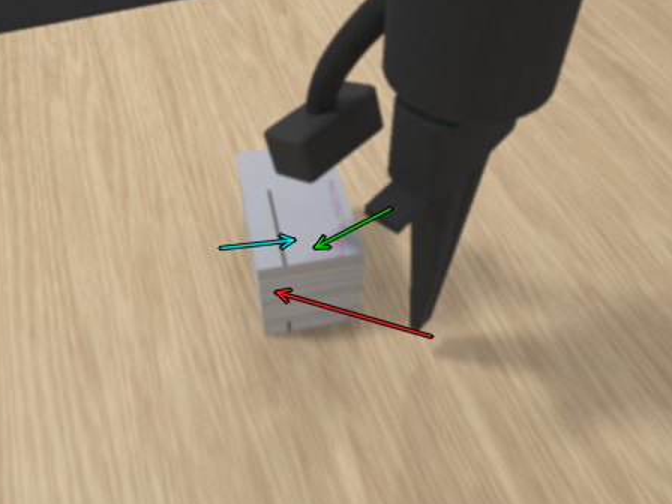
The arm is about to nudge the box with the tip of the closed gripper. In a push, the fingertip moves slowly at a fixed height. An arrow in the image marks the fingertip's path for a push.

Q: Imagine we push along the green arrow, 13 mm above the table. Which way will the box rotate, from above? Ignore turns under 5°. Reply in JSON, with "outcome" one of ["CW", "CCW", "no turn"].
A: {"outcome": "no turn"}

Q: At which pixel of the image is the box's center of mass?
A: (297, 235)

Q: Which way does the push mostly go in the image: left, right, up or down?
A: left
